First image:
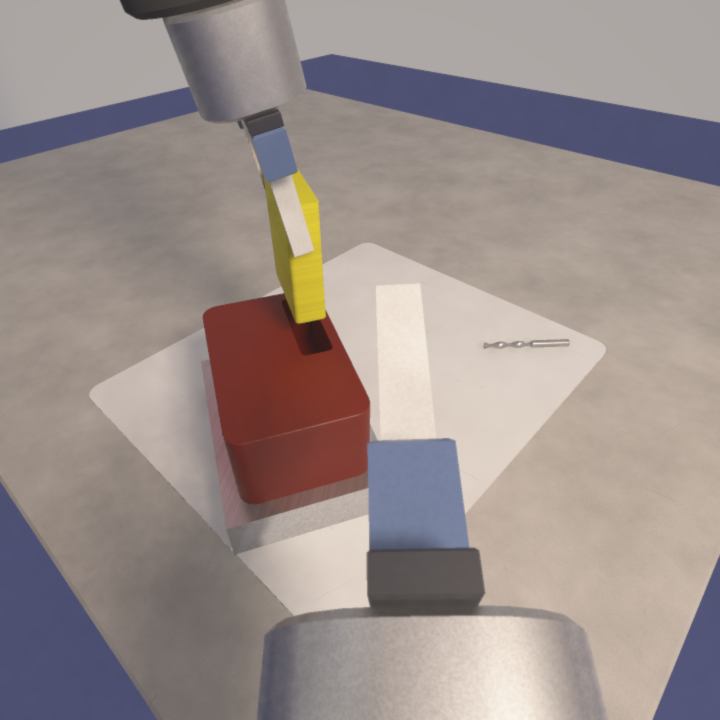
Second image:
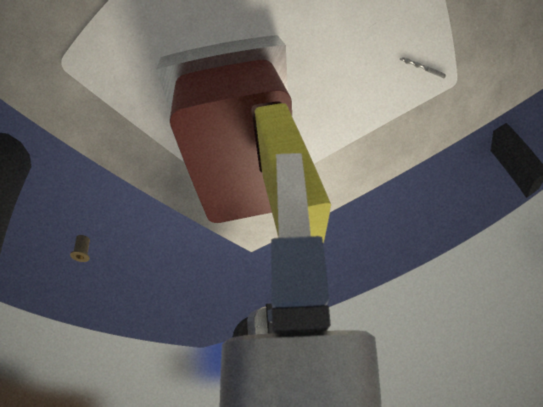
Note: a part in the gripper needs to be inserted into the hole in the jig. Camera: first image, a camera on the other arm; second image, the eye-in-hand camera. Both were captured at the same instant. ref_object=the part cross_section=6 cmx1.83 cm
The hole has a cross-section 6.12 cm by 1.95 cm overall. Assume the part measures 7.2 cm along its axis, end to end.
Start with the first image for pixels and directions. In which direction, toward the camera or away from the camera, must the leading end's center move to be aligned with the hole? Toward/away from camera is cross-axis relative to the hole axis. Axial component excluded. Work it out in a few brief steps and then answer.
The first image: leading end at [299, 293], hole at [305, 323]
The second image: leading end at [273, 145], hole at [269, 140]
Let g be the gap along the axis, d the offset away from the first image's camera, and s the offset to the right in the first image
s ≈ -1.9 mm
In the first image it looks 18.7 mm out along the axis: 0.8 g + 0.6 d = 18.7
In the second image it looks 3.8 mm out along the axis: 0.65 g - 0.71 d + 0.27 s = 3.8
Solving: g = 16.6 mm, d = 9.1 mm
Final answer: Toward
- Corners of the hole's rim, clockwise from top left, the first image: [280, 300], [308, 294], [334, 349], [302, 356]
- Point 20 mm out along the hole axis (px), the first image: [303, 297]
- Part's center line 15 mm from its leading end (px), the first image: [297, 273]
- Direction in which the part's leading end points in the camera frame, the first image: [0.01, 0.76, 0.65]
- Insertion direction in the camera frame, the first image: [0.02, 0.76, 0.65]
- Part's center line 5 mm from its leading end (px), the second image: [275, 150]
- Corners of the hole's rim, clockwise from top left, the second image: [250, 105], [281, 100], [284, 168], [259, 173]
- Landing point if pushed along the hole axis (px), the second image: [268, 129]
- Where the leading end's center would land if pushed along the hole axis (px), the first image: [301, 315]
